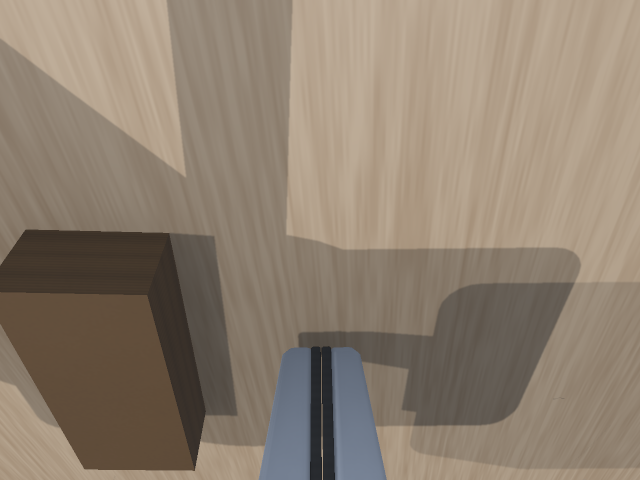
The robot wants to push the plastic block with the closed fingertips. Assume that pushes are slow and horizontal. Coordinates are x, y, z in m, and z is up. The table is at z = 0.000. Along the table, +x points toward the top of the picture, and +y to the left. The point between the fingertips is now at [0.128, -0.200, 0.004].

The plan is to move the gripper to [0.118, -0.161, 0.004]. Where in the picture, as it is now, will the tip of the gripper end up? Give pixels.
[149, 383]

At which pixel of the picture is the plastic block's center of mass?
[121, 366]

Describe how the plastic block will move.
It slides, and turns clockwise by about 35° (seen from above).
